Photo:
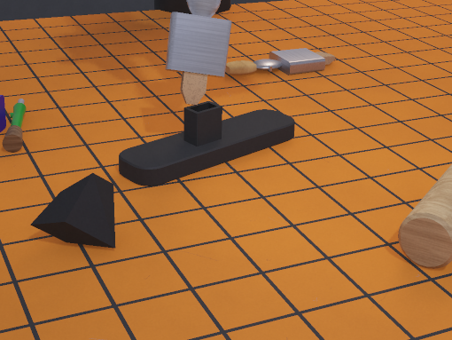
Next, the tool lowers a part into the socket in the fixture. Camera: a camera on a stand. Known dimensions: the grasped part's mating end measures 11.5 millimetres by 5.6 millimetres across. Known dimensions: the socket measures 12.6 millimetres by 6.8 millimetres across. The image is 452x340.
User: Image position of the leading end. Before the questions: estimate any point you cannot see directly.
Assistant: (191, 104)
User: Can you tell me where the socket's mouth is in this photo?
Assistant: (203, 107)
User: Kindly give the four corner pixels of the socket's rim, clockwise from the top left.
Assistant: (188, 108), (208, 102), (217, 106), (197, 111)
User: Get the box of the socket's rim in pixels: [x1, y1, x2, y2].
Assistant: [188, 102, 217, 111]
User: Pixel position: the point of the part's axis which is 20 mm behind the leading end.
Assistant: (196, 63)
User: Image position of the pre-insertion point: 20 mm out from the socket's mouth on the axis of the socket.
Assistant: (203, 67)
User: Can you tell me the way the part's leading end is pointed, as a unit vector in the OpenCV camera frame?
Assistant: [-0.11, 0.99, -0.02]
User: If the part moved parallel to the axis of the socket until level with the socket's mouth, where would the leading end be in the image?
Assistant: (191, 110)
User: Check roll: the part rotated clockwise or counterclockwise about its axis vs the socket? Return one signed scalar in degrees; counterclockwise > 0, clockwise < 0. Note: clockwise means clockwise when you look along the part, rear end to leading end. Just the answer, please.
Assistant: -30
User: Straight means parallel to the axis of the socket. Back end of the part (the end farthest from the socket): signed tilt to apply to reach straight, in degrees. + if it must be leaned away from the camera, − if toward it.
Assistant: -23°
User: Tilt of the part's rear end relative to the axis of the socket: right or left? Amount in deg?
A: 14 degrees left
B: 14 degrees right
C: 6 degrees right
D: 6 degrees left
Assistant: C
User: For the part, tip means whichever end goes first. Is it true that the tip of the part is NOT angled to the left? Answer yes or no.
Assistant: no
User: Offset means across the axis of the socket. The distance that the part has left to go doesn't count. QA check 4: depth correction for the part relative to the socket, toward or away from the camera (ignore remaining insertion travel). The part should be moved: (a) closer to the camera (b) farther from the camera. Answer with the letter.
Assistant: b
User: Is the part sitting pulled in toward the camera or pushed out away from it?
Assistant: Pulled in toward the camera, 5.4 mm.
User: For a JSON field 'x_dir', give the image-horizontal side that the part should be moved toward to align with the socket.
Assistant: right
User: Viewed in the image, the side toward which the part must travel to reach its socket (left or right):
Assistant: Right
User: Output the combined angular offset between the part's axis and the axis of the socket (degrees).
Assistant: 23
